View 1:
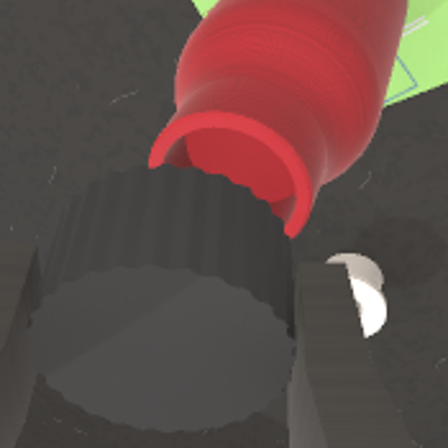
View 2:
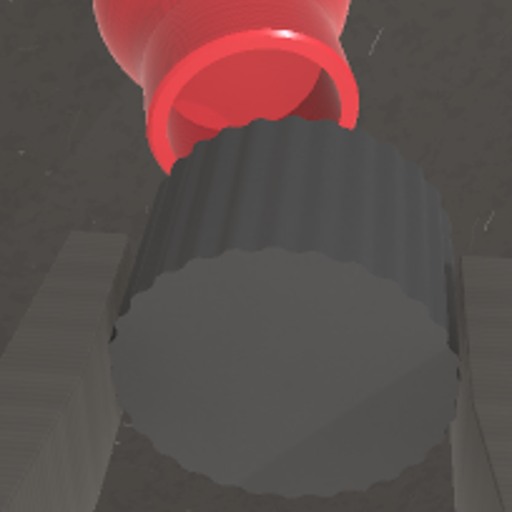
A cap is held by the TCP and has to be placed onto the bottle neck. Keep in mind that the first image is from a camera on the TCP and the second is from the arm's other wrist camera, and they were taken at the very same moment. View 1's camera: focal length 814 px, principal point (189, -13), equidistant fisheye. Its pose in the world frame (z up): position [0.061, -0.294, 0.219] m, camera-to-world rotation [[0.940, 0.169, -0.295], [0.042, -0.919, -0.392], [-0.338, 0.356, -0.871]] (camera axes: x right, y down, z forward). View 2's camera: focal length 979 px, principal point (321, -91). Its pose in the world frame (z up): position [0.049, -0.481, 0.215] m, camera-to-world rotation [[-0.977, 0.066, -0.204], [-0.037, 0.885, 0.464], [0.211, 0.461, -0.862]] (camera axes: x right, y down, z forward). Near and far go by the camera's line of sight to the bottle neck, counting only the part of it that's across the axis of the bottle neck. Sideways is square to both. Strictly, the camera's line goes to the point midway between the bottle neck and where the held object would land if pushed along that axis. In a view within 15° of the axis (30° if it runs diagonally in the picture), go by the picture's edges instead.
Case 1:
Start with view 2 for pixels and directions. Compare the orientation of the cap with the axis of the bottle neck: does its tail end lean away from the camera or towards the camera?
Towards

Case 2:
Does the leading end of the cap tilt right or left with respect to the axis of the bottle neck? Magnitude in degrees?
15° right

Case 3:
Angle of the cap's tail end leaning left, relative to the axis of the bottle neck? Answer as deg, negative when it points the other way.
15

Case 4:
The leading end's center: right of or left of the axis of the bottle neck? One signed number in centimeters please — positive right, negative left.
0.2

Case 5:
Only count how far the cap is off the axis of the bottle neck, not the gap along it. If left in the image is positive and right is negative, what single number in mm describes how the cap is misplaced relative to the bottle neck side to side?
-2 mm

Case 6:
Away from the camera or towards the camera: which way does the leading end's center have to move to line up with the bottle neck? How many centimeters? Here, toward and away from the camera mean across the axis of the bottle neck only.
0.1 cm towards

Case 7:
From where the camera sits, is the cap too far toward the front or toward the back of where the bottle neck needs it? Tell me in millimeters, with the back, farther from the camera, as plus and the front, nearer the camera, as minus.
+1 mm

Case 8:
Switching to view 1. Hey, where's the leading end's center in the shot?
(172, 257)

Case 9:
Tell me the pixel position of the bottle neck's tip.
(227, 188)

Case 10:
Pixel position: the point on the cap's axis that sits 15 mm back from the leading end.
(163, 325)

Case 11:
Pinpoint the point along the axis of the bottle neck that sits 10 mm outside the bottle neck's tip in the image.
(210, 219)

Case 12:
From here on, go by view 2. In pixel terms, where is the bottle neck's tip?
(255, 121)

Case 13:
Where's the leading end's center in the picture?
(300, 238)

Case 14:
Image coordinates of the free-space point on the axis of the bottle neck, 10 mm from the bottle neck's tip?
(266, 167)

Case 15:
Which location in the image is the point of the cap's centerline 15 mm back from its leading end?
(288, 333)

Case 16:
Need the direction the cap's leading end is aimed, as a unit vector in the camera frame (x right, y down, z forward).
[0.07, -0.43, 0.90]

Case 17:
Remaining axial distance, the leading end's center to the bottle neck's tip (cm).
2.3 cm

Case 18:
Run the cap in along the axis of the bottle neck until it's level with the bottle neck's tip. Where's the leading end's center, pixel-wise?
(270, 124)

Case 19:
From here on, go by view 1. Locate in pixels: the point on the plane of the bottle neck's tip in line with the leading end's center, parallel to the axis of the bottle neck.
(215, 181)
